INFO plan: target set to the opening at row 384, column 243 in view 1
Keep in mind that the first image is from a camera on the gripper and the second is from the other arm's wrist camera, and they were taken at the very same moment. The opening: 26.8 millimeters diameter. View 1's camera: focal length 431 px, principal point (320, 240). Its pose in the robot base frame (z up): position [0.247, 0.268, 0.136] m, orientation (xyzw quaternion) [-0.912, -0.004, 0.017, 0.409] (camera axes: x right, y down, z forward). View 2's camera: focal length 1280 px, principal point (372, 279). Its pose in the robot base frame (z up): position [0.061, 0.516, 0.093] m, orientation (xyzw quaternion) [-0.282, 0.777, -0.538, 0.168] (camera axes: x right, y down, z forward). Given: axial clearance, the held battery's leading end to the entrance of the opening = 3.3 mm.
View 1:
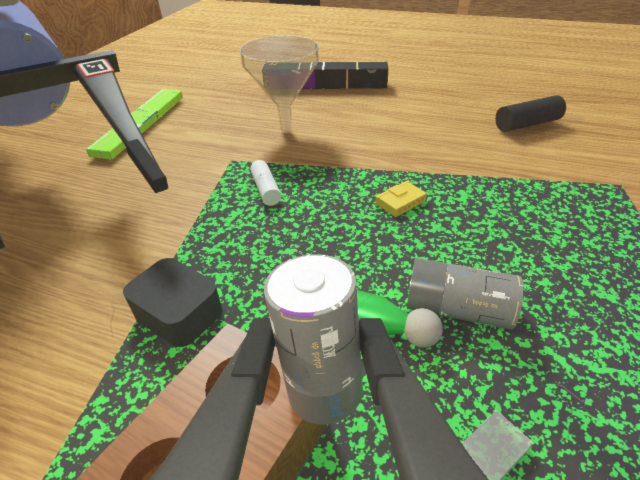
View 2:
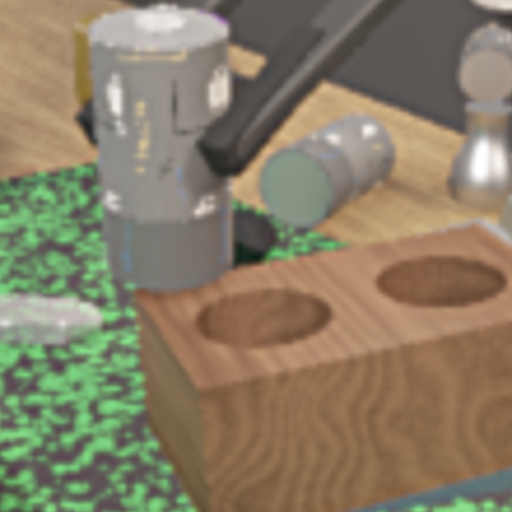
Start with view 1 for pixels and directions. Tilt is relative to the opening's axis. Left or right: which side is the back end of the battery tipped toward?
Left

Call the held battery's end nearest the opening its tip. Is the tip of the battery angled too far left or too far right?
Too far right

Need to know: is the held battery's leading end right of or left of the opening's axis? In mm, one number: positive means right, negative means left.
28.6

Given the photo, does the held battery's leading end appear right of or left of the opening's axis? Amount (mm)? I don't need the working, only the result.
right, 28.6 mm

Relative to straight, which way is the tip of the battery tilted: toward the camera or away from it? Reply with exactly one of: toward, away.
toward

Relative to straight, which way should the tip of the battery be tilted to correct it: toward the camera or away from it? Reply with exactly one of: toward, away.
away

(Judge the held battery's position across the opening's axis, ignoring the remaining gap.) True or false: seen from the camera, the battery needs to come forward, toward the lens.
False

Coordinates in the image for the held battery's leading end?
(325, 390)

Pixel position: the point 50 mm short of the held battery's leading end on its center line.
(309, 281)

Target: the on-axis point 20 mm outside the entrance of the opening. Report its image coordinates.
(237, 348)

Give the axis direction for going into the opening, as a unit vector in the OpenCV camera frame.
[-0.01, 0.79, 0.61]

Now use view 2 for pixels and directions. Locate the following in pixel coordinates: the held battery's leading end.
(169, 261)

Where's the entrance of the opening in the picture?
(263, 317)

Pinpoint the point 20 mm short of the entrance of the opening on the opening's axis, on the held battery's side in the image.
(256, 219)

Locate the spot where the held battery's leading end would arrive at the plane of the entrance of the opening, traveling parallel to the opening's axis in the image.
(171, 276)

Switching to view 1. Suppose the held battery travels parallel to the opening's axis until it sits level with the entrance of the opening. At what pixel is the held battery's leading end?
(325, 395)
